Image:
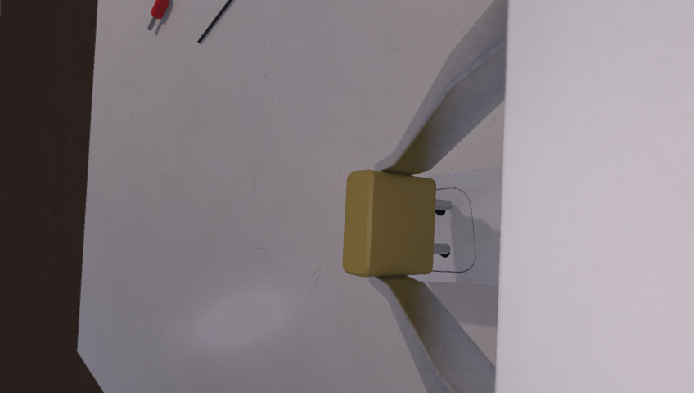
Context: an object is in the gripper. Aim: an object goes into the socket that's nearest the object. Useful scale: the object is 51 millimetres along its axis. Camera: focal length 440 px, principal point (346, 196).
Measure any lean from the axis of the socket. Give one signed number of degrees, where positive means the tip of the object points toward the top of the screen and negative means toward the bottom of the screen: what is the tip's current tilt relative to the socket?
-11
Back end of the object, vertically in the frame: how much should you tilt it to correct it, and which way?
11°, down
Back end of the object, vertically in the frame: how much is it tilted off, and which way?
11°, up
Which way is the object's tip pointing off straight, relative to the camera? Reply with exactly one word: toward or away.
toward
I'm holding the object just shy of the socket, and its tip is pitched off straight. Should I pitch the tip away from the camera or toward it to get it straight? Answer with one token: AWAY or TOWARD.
AWAY
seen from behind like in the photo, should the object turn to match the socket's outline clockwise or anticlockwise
anticlockwise
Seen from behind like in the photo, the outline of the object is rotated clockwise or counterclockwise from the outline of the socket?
clockwise
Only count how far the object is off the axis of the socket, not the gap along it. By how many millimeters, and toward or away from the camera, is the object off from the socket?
5 mm toward the camera.
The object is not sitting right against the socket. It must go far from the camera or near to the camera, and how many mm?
Far from the camera, by 5 mm.
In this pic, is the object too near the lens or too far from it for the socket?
Too near
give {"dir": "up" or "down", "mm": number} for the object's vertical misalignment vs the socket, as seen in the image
{"dir": "up", "mm": 1}
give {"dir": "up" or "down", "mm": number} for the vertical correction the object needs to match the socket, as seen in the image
{"dir": "down", "mm": 1}
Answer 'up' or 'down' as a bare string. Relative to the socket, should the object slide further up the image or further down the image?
down
